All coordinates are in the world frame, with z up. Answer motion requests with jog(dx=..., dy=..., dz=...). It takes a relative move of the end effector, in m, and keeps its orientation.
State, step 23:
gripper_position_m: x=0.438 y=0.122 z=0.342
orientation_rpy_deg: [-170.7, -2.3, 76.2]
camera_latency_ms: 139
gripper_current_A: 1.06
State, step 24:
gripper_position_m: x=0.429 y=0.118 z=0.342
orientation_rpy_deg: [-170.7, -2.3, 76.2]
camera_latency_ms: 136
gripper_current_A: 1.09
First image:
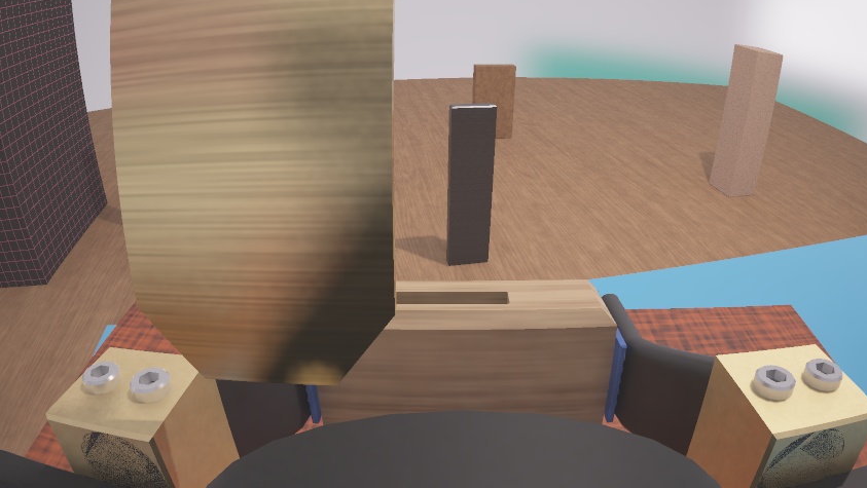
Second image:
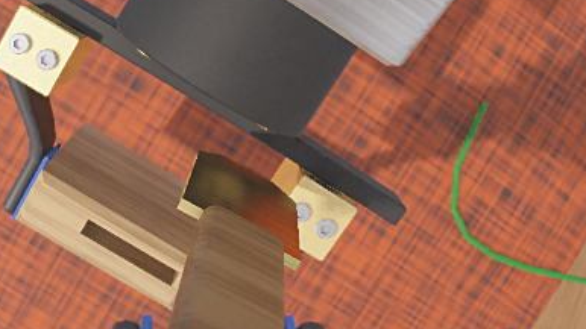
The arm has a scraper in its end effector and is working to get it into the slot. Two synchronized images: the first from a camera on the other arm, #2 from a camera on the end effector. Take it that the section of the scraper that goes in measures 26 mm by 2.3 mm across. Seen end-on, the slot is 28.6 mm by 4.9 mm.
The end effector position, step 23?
x=0.438 y=0.122 z=0.342

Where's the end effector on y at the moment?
0.118

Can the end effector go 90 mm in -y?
jog(dx=0.000, dy=-0.090, dz=0.000)
